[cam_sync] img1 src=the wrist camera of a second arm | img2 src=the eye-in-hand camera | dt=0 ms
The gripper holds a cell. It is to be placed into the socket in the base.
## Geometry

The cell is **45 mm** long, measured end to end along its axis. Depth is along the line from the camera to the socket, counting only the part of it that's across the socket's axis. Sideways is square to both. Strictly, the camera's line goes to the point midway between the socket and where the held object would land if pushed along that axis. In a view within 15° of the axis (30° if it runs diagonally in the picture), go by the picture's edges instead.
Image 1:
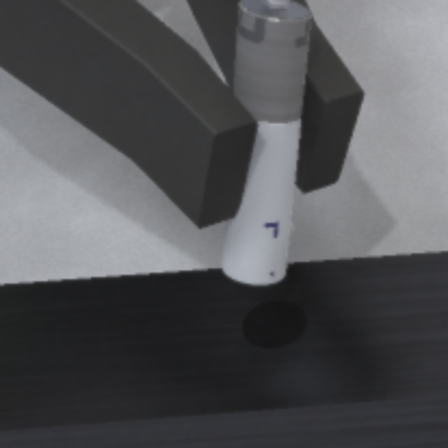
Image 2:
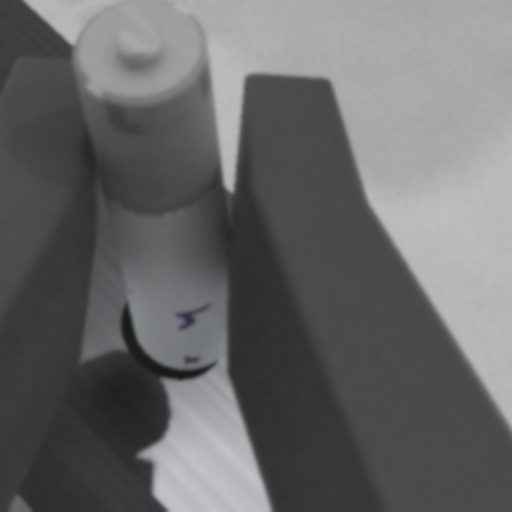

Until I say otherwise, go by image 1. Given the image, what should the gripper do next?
Tilt the cell's upper end 18° left and 13° closer to the camera, pivoting on its tip. Shift the cell 1.0 mm right and 4.2 mm closer to the camera. Then slide it straight in.

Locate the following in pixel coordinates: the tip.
[253, 270]

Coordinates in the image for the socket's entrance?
[274, 323]

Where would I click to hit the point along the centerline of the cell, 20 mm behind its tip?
[263, 159]

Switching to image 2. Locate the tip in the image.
[187, 321]

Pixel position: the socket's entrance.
[172, 331]

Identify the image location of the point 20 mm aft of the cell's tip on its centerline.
[168, 214]

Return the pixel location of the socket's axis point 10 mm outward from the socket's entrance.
[200, 282]

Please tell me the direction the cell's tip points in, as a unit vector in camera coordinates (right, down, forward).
[0.14, 0.64, 0.75]

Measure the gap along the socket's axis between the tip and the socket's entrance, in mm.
9.1

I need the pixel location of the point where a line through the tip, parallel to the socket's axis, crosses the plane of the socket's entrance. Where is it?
[162, 365]

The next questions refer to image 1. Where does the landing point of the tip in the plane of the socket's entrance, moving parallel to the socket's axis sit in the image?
[264, 308]

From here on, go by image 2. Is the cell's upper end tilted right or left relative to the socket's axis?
left

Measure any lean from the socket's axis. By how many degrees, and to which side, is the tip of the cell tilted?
18° to the right
